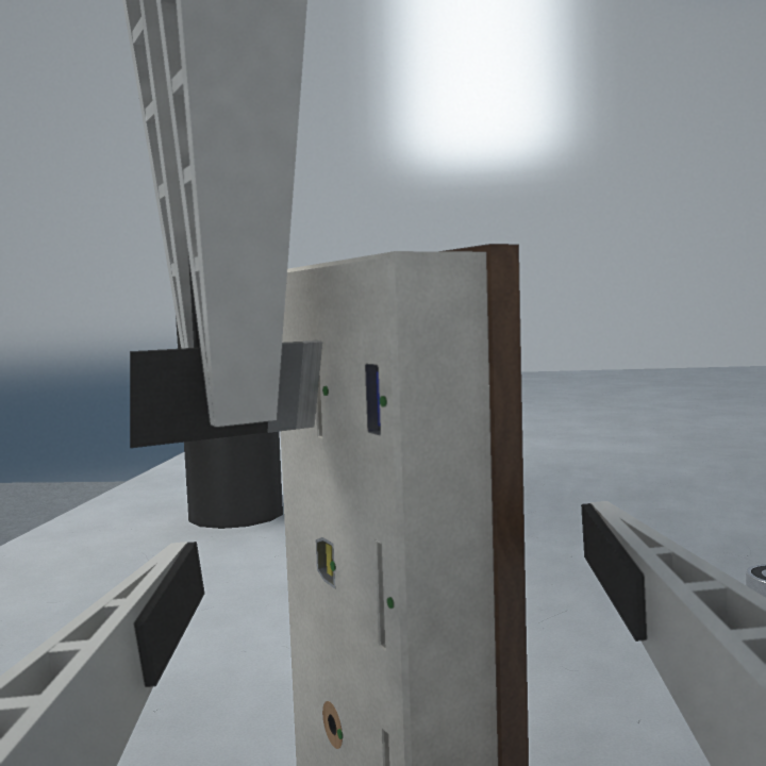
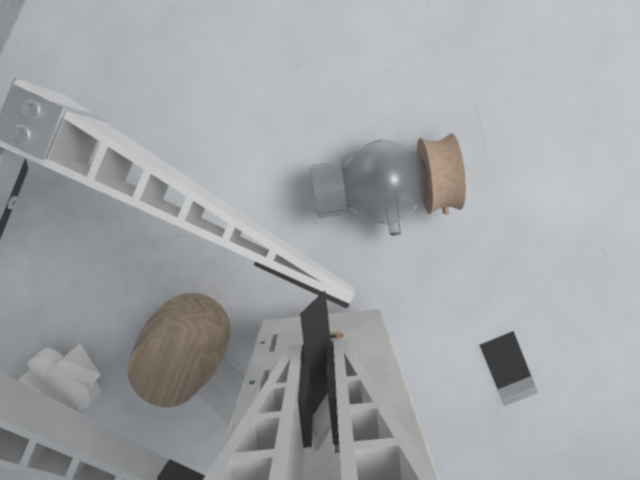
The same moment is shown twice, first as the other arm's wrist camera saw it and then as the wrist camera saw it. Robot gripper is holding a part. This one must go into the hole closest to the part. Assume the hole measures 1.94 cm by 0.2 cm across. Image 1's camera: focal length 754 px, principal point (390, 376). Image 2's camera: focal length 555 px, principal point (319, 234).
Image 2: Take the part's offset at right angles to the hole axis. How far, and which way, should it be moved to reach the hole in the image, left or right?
2.5 mm right
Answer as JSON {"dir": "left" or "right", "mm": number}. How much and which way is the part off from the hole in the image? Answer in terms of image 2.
{"dir": "left", "mm": 2.5}
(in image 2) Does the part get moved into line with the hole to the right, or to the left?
right
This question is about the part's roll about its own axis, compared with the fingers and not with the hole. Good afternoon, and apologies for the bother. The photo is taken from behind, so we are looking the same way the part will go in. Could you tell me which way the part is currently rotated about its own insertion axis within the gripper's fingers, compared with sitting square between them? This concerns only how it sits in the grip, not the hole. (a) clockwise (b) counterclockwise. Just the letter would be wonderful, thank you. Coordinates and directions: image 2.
a
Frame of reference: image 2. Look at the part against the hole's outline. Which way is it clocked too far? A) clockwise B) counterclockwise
A
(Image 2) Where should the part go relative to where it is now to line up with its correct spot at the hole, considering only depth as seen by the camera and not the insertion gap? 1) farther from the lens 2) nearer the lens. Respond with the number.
1
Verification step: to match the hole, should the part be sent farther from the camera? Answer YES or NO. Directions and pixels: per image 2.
YES
